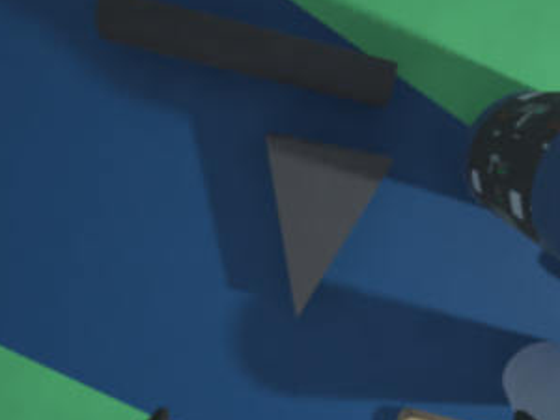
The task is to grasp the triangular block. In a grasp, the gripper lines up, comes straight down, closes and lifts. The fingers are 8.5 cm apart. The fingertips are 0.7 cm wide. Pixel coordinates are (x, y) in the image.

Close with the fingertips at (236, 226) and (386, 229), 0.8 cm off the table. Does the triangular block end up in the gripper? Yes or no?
Yes
